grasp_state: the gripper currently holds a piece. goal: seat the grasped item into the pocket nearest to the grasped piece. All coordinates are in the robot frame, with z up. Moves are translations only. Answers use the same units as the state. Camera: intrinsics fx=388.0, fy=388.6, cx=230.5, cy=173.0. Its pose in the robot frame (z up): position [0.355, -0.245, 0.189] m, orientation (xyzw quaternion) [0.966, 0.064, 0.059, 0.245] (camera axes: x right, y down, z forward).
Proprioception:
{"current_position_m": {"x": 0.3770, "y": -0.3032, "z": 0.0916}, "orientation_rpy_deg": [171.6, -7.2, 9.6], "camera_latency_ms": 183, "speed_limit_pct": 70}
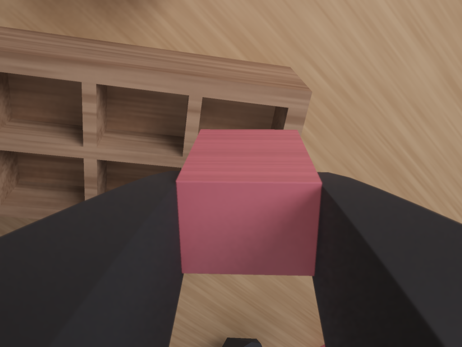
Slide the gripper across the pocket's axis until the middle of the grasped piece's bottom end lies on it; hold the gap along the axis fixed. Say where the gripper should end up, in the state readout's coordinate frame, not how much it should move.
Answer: {"x": 0.3770, "y": -0.3030, "z": 0.0916}
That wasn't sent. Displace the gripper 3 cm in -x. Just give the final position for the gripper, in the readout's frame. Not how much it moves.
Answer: {"x": 0.3470, "y": -0.3032, "z": 0.0916}
